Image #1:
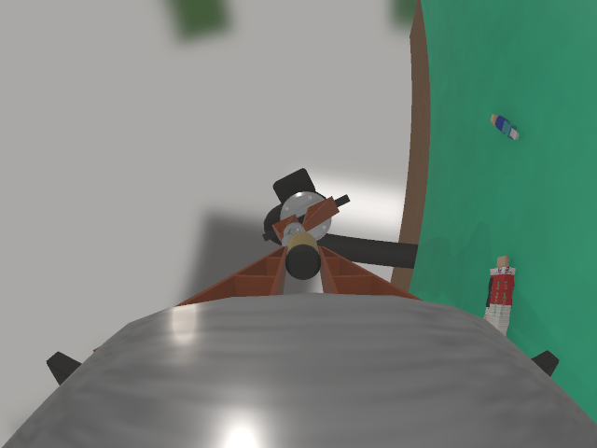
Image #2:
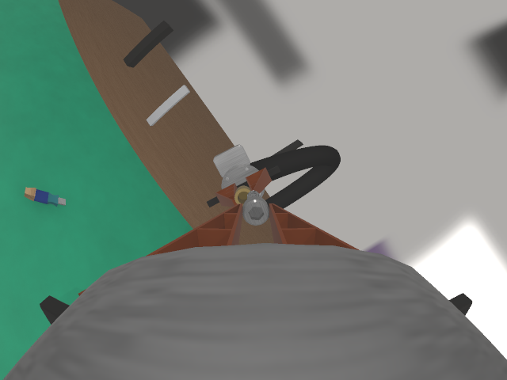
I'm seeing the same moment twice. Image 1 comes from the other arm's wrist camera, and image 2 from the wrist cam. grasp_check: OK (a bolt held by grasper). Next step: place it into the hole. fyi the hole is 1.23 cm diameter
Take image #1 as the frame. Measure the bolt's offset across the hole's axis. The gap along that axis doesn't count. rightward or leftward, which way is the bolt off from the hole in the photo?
leftward
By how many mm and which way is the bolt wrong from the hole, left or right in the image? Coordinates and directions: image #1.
8.6 mm left
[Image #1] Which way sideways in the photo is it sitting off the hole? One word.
left
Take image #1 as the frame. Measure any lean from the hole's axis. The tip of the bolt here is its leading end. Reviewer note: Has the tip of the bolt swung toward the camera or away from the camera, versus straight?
The tip has swung 4° toward the camera.
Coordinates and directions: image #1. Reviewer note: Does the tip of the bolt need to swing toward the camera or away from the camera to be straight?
The tip needs to swing 4° away from the camera.
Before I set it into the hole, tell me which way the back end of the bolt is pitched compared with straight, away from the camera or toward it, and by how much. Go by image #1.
Away from the camera by 4°
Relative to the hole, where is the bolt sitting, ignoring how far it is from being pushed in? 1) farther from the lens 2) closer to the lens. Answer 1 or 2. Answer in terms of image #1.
1
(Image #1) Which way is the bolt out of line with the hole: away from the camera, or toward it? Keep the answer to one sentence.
It is out of line away from the camera.
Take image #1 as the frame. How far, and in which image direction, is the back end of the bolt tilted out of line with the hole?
4° to the right
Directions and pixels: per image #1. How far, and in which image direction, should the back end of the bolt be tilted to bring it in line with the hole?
4° to the left
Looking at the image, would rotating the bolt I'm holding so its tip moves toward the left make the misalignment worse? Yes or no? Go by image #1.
Yes
